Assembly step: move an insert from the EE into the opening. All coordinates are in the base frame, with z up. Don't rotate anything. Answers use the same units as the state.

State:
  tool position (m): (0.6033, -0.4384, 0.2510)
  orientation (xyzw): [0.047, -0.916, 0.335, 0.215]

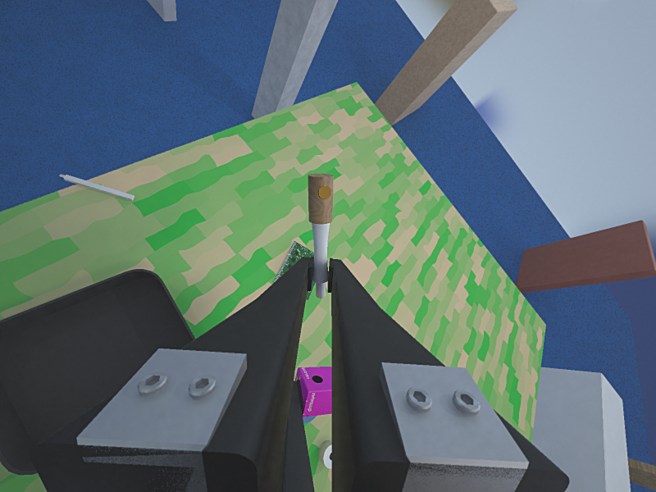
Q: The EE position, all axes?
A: (0.6033, -0.4384, 0.2510)
